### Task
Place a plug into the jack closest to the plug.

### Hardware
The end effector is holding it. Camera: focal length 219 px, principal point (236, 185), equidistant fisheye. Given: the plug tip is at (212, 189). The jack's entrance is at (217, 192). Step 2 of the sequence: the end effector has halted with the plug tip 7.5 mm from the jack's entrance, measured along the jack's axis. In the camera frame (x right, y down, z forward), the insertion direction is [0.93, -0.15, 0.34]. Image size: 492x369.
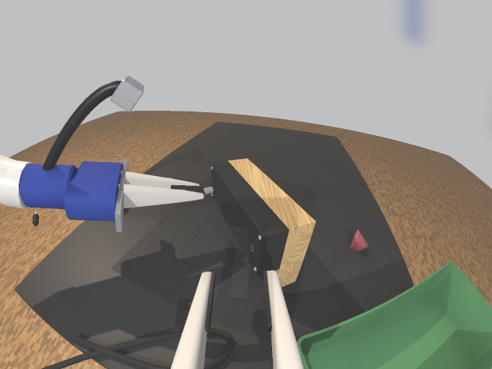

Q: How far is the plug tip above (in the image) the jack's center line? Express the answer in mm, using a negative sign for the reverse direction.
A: 5
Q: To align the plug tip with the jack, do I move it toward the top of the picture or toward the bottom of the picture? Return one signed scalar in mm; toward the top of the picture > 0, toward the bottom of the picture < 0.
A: -5
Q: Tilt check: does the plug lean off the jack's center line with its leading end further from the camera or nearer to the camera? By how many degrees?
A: Unclear from this view: somewhere between 9.0 deg nearer and 30.0 deg further. I'd look again from closer, or from another side.
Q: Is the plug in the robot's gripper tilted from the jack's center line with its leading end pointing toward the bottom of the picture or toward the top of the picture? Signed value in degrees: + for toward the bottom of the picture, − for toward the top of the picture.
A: -4.4
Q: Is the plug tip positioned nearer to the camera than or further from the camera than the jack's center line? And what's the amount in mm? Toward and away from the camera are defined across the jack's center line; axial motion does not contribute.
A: Can't tell exactly from this view: somewhere between 19 mm nearer and 3 mm further. A closer look or another angle would help.
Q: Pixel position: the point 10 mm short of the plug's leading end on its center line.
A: (205, 191)
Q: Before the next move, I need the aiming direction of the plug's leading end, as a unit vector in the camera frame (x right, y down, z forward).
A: [0.86, -0.21, 0.45]
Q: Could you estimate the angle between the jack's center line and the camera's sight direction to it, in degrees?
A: 75.3
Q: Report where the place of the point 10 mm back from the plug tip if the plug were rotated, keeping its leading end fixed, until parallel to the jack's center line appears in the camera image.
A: (205, 190)
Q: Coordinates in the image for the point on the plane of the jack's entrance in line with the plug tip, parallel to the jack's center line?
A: (218, 188)
